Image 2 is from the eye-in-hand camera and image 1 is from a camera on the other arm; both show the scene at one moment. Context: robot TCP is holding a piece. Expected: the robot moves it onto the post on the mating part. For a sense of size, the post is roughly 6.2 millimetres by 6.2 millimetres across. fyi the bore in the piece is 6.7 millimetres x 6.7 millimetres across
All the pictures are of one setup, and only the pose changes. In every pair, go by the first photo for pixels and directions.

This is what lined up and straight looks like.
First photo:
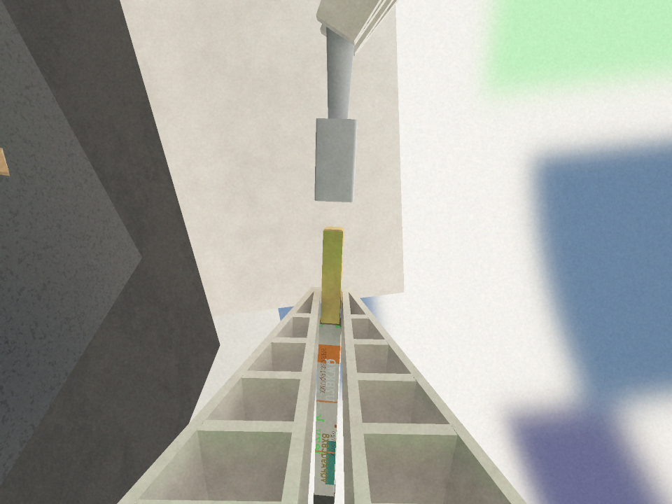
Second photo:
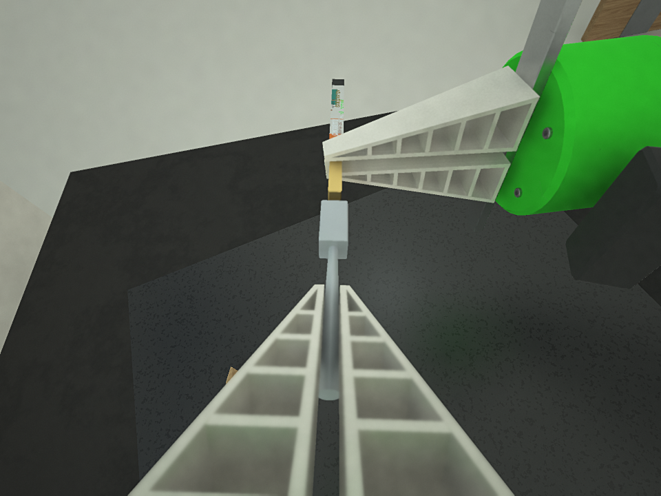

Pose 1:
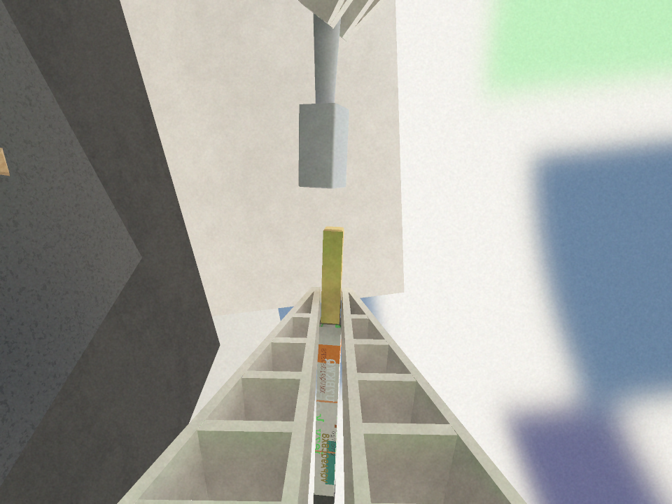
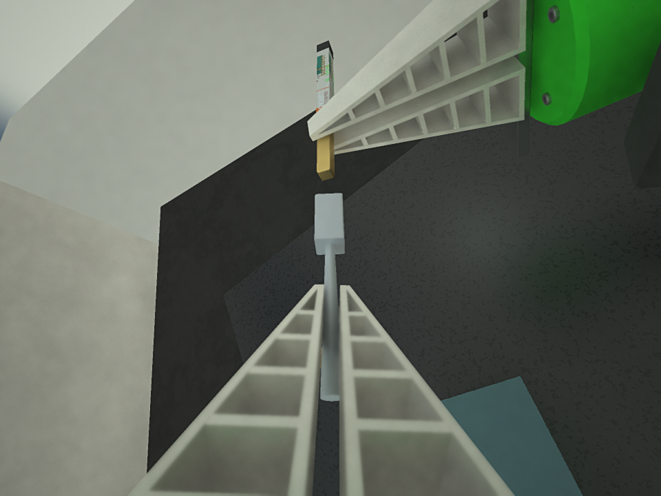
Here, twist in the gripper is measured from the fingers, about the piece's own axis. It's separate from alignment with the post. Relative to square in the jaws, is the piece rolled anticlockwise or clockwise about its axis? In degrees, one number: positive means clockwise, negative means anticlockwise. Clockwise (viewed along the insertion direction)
-3

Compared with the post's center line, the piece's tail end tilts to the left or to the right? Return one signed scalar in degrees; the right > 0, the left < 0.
0

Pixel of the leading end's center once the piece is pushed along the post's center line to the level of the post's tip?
(321, 227)

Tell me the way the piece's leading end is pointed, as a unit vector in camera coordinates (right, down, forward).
[-0.03, 0.97, 0.24]

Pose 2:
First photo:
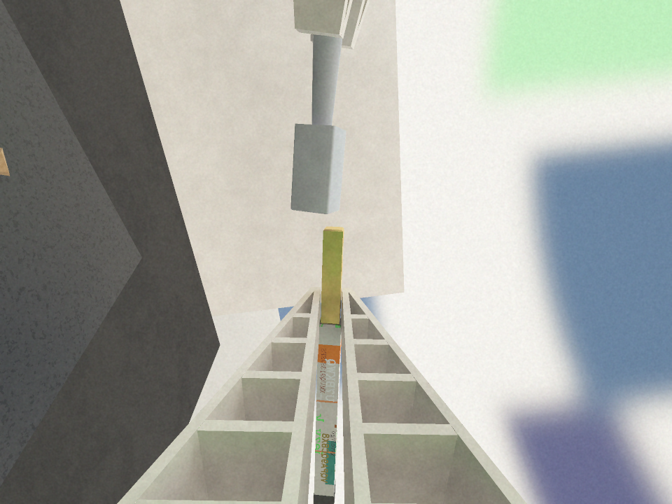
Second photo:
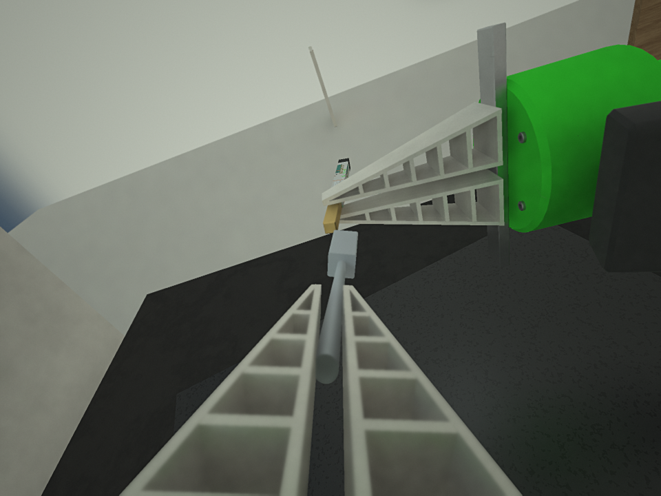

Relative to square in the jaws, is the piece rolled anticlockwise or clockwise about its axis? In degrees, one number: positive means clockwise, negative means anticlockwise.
+1

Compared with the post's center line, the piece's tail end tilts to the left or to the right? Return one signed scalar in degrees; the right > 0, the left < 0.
+3

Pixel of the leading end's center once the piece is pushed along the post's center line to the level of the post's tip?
(315, 231)

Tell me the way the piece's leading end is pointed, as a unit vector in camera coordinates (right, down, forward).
[-0.08, 0.97, 0.25]

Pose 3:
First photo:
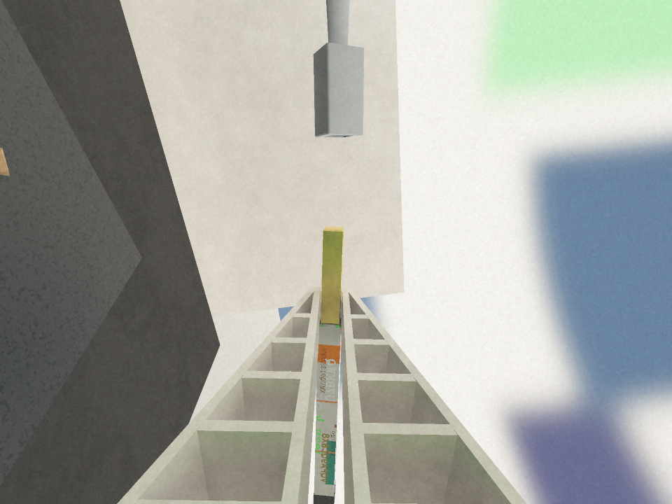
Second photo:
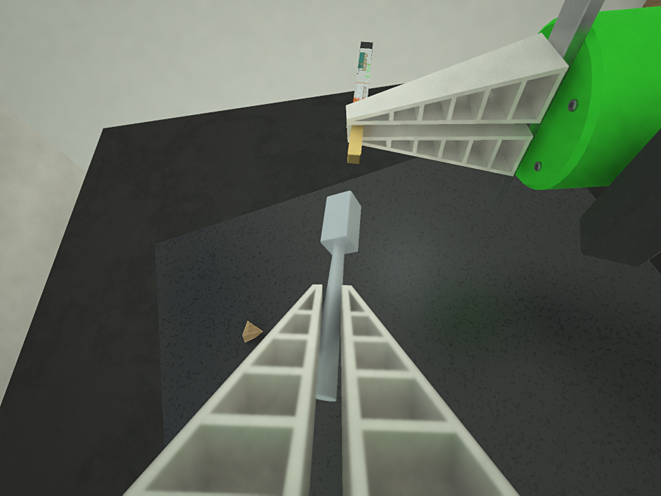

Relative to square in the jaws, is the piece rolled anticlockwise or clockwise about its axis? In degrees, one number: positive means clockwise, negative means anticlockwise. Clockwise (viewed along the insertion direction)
-29

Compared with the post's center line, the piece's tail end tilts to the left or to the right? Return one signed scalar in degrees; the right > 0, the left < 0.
-2

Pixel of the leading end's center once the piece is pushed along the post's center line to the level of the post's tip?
(335, 227)

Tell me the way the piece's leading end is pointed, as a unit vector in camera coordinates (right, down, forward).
[0.01, 0.97, 0.25]

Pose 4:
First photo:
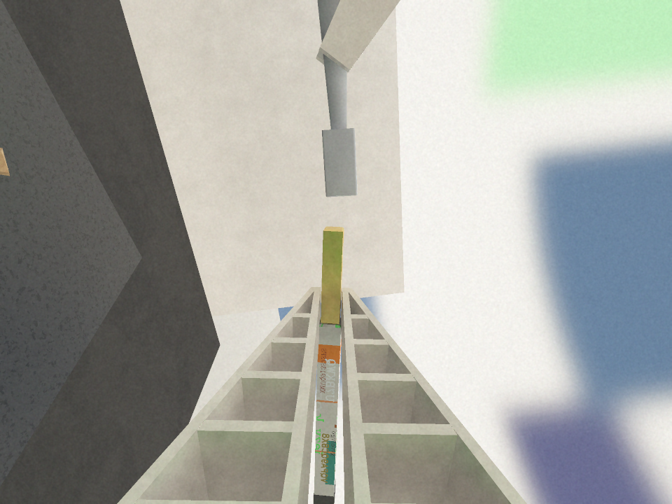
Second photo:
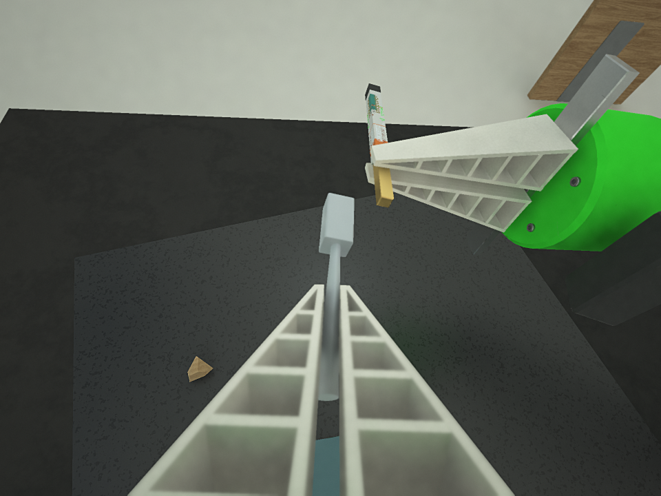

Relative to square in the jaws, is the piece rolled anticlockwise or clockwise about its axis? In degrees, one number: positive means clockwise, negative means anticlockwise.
+13

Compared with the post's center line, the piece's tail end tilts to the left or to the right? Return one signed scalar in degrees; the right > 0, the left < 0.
-5

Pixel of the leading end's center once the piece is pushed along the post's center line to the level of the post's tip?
(341, 218)

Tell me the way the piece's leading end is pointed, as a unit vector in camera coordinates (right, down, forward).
[0.06, 0.97, 0.22]

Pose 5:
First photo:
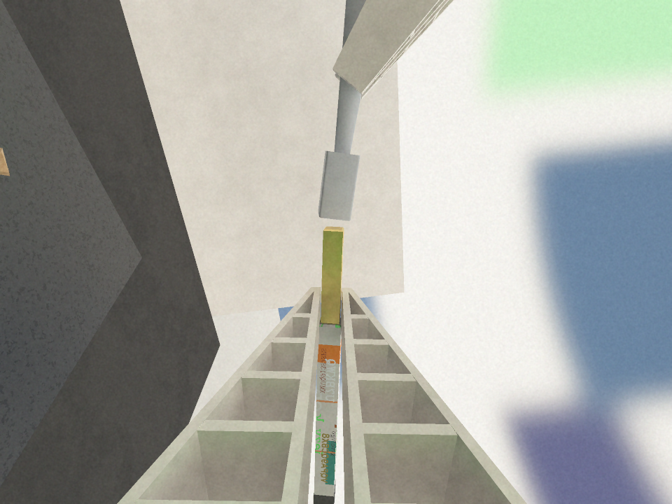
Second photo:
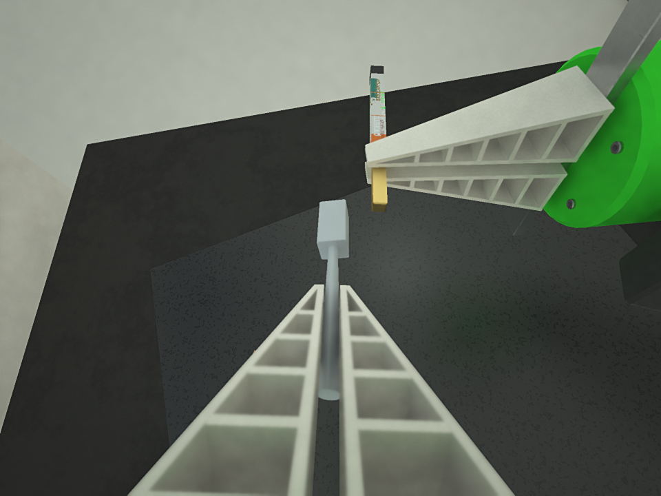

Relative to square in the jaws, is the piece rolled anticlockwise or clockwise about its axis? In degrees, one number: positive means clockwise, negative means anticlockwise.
-10

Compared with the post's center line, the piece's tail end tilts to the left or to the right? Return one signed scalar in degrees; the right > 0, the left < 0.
+6

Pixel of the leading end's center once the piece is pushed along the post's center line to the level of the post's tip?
(333, 219)

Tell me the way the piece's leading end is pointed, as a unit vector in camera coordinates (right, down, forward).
[-0.13, 0.95, 0.28]
